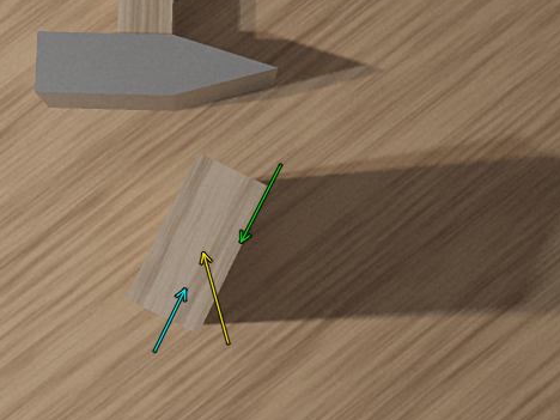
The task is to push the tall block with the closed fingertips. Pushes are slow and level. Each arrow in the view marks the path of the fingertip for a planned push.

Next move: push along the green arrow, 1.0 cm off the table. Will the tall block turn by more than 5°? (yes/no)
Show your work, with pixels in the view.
The push goes from (280, 165) to (241, 241).
In the view, it goes mostly down.
The center of mass is at (200, 249). Projected to the push's height, it's at (202, 253).
The push's line passes right of the center of mass.
Pushing down, right of the center of mass, turns it clockwise.
Answer: yes
